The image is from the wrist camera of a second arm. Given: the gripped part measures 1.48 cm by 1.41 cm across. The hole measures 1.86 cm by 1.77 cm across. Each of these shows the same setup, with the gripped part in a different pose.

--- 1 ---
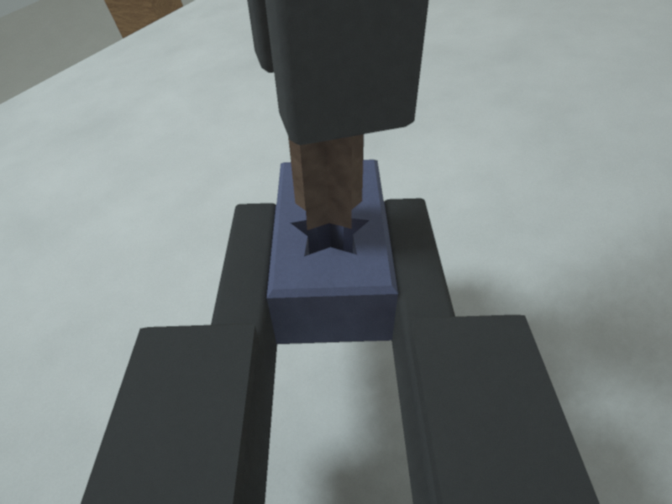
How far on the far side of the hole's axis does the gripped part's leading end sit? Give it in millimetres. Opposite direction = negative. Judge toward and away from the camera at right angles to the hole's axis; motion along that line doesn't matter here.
0.1

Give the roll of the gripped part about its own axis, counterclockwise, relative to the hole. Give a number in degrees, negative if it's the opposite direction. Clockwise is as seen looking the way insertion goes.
0

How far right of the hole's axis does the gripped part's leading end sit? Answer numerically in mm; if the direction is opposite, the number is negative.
-0.1

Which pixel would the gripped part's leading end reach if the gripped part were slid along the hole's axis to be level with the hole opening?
(329, 230)

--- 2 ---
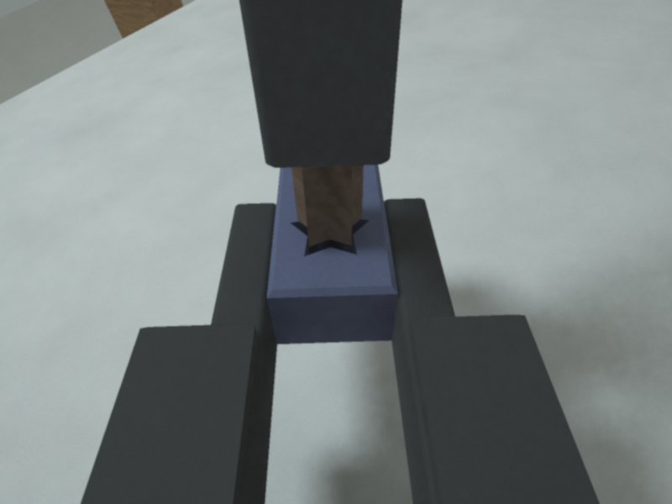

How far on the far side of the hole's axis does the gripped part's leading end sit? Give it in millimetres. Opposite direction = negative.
0.0

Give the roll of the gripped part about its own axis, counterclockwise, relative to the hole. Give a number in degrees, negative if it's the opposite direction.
0

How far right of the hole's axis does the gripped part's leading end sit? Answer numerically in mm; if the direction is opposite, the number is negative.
0.0

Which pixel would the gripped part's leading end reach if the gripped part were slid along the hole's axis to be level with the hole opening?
(330, 230)

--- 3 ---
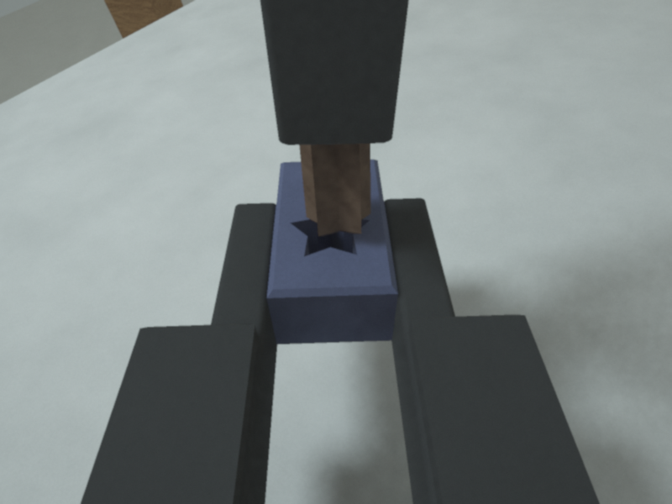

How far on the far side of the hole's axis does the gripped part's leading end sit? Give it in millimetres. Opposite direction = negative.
0.5

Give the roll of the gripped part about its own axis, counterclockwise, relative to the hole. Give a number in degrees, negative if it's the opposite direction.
0

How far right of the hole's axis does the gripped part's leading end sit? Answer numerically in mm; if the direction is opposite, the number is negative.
2.1

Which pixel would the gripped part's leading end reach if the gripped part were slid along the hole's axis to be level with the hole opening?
(339, 228)

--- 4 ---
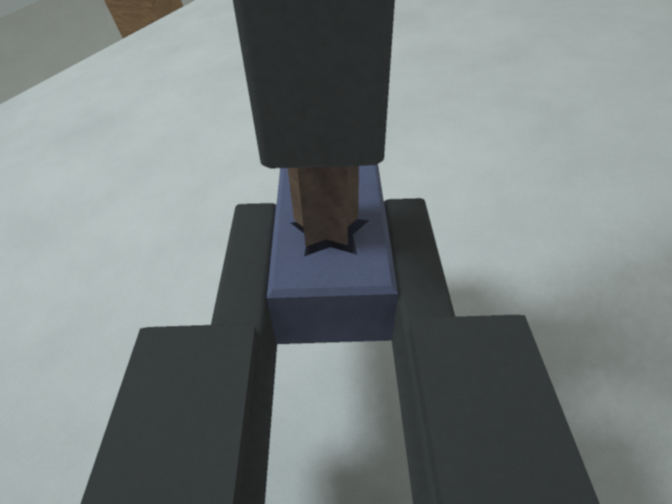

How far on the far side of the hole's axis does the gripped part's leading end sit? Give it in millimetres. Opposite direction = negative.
0.5

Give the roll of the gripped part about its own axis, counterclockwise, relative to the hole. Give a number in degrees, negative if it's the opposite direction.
0

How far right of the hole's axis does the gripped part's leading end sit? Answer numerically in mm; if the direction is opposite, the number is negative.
-0.8

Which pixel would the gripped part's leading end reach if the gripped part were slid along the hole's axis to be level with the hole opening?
(326, 229)

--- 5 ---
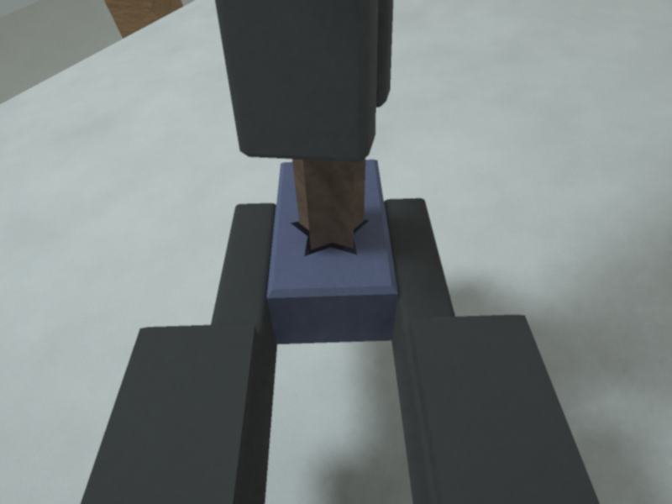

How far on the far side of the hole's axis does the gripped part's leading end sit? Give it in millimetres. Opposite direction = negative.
-0.6

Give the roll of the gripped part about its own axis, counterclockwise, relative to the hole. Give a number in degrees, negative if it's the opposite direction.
0

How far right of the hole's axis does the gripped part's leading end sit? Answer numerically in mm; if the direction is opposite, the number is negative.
0.4

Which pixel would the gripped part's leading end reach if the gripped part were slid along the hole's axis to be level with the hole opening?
(331, 232)
